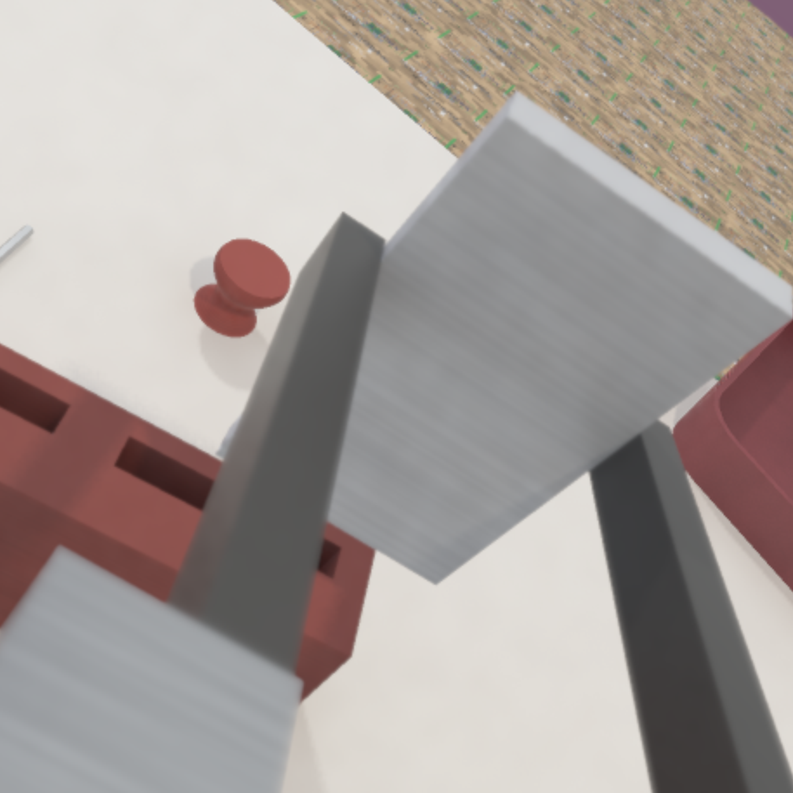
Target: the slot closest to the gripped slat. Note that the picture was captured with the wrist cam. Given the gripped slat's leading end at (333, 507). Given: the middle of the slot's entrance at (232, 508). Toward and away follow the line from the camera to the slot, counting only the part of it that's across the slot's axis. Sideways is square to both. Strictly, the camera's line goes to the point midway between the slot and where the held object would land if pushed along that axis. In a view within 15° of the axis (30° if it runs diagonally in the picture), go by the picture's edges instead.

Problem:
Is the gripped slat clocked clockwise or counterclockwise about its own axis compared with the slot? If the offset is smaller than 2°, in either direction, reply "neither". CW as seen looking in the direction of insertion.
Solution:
Clockwise

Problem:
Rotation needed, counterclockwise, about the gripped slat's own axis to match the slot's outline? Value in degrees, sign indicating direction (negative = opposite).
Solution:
3

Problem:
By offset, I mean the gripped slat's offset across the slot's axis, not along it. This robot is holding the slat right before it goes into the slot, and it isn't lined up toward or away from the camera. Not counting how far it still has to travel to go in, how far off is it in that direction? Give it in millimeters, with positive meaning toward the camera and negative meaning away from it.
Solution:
+4.8 mm

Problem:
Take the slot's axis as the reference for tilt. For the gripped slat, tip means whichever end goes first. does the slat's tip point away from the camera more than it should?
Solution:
yes

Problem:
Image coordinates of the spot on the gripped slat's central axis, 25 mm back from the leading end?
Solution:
(403, 442)

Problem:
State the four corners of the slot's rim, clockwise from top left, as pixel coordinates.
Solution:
(129, 435), (341, 547), (333, 579), (113, 465)

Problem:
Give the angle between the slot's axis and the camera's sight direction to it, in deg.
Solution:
40

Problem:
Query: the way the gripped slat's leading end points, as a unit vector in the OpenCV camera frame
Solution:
[-0.54, 0.59, 0.60]

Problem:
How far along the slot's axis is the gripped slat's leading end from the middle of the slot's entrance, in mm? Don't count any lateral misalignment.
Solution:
23.6 mm

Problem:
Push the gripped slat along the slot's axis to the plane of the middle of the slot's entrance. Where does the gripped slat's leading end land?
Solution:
(272, 572)

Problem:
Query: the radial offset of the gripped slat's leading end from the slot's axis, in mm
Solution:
14.7
